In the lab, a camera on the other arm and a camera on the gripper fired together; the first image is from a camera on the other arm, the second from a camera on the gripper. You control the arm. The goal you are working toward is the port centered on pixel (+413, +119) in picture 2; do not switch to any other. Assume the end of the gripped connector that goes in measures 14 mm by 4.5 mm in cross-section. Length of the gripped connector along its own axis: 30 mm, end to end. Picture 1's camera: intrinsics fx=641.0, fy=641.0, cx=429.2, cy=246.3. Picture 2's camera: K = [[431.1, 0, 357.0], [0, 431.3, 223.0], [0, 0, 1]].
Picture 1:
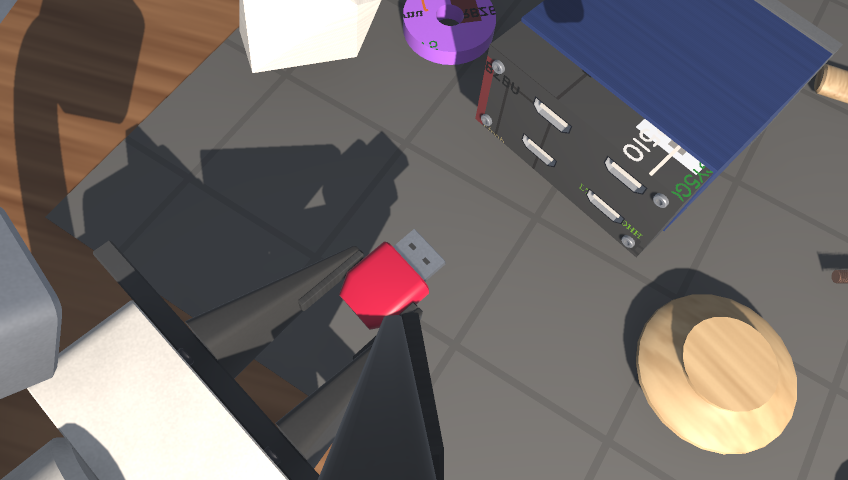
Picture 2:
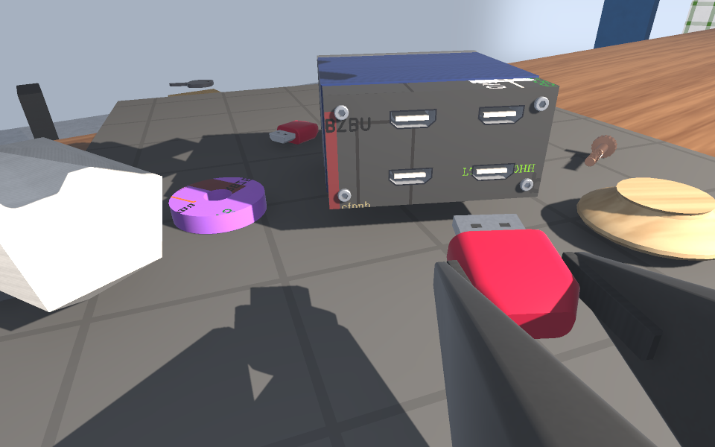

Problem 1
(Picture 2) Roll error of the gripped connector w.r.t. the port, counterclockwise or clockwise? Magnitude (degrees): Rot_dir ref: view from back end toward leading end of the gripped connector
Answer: clockwise, 1°
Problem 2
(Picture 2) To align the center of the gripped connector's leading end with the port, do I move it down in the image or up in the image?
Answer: up
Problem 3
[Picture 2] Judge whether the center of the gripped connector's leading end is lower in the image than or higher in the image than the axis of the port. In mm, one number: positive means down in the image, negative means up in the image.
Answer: 7.9
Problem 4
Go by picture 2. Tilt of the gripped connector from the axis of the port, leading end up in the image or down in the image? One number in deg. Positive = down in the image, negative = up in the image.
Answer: -8
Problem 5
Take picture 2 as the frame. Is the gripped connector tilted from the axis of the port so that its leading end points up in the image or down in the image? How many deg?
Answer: up, 8°
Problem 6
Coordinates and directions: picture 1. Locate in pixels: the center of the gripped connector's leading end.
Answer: (430, 246)
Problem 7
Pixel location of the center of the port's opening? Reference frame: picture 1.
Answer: (551, 117)
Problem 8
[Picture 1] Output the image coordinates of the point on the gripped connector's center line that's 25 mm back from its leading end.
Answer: (367, 301)
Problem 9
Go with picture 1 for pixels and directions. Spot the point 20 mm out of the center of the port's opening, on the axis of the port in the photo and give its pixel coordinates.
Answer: (509, 152)
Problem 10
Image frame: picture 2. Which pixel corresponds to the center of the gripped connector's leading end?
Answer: (482, 222)
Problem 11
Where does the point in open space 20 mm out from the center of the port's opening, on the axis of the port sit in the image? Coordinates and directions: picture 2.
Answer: (427, 137)
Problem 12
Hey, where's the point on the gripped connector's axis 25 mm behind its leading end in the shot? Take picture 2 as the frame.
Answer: (523, 305)
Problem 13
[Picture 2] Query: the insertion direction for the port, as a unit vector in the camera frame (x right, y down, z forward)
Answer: [-0.10, -0.48, 0.87]
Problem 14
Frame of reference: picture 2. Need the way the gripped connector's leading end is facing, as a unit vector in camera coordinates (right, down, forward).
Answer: [-0.05, -0.59, 0.81]
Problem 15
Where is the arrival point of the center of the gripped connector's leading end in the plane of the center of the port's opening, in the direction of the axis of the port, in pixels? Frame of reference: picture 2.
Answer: (423, 141)
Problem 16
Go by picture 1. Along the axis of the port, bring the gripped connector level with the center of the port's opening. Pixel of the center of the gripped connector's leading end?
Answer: (555, 138)
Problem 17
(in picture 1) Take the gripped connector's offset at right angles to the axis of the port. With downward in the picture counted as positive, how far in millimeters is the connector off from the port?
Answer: +6.1 mm
